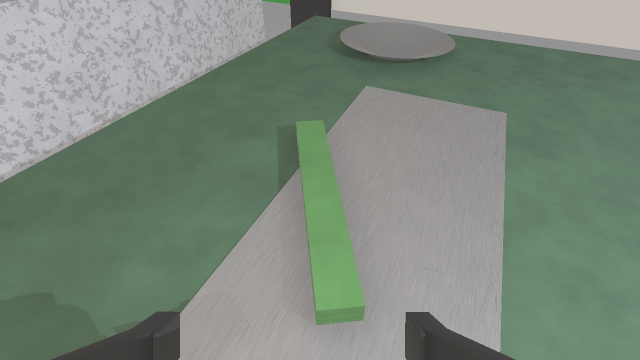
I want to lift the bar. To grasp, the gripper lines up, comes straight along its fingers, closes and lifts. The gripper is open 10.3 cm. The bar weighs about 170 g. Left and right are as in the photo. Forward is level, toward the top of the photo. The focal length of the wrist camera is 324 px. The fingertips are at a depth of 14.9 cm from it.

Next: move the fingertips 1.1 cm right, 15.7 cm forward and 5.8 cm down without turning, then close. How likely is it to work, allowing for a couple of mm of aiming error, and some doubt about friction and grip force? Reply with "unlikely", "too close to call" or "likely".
too close to call

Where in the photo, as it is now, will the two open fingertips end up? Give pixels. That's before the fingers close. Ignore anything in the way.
[262, 193] and [372, 194]

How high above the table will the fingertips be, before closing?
2.7 cm
